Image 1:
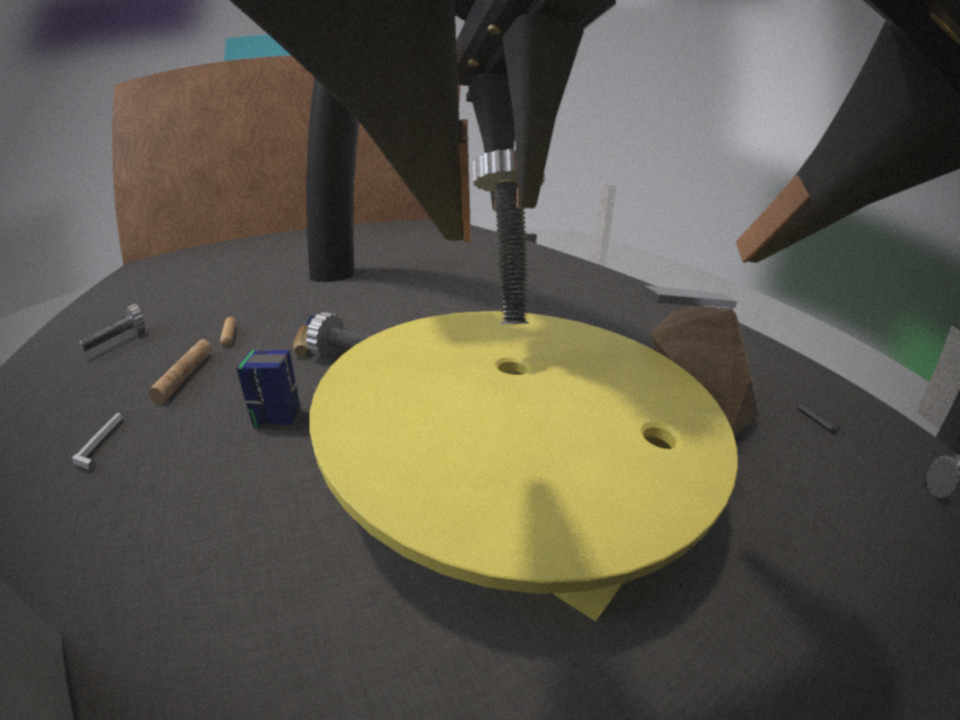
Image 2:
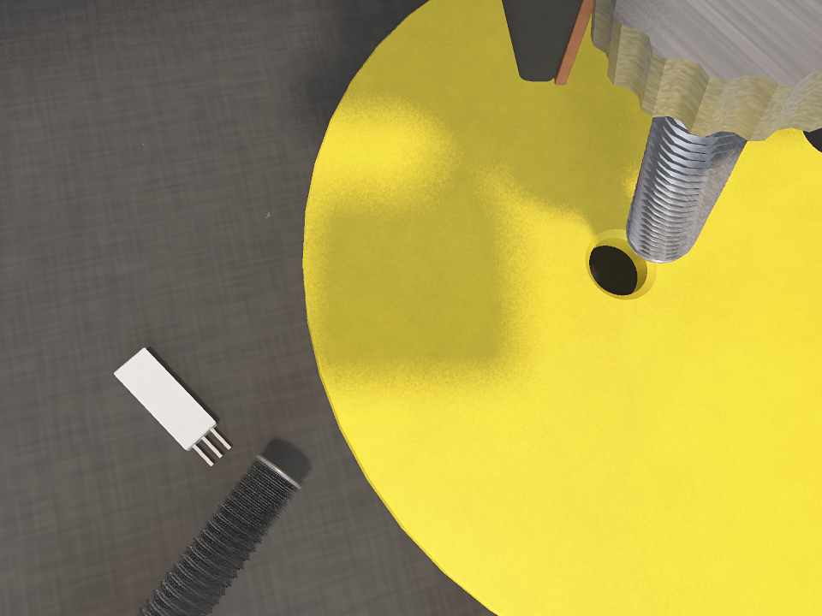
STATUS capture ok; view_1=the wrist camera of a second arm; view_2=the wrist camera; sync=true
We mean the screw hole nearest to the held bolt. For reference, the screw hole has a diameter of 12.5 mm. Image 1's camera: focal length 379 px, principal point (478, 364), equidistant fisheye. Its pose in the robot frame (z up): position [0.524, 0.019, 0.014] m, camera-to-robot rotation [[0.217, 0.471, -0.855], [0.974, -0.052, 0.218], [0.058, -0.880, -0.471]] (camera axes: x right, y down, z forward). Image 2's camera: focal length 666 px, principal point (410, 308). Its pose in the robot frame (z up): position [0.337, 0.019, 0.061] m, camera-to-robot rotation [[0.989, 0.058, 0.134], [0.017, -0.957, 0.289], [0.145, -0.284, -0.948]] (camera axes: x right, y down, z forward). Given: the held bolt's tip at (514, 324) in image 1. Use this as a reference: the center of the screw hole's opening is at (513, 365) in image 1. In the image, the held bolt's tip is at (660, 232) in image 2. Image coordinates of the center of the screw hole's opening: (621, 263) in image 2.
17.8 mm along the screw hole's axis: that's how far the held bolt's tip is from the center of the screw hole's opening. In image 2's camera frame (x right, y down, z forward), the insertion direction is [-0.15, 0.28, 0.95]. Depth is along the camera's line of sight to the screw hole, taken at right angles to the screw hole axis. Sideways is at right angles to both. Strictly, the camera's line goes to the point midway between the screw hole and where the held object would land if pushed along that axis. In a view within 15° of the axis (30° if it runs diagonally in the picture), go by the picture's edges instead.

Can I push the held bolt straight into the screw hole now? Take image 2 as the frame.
Not yet. Tilt the held bolt's tail end 12 degrees down in the image and 17 degrees farther from the camera, pivoting on its tip. Shift the held bolt 1.5 mm farther from the camera. Then push it straight in.
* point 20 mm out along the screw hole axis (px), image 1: (518, 320)
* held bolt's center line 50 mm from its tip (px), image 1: (509, 199)
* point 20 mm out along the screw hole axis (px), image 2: (672, 223)
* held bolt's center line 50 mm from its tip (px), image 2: (727, 52)
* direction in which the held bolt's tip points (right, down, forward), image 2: [0.21, 0.27, 0.94]
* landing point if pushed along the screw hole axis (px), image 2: (615, 267)
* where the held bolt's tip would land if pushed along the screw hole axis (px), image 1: (510, 364)
